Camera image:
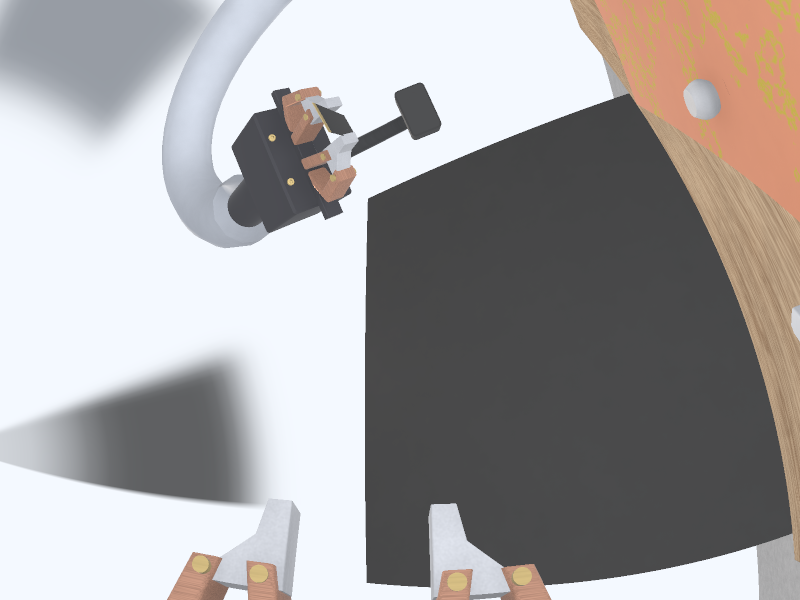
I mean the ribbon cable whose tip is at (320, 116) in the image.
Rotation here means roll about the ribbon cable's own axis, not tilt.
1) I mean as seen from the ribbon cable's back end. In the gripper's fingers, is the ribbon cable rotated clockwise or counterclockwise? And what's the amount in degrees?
5.6° clockwise
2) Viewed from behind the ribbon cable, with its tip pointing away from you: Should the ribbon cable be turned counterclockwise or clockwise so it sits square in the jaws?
counterclockwise
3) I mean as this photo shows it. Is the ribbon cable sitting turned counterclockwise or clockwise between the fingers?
counterclockwise
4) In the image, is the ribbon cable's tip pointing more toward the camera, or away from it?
toward
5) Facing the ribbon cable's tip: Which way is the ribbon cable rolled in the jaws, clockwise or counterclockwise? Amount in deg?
5.6° counterclockwise
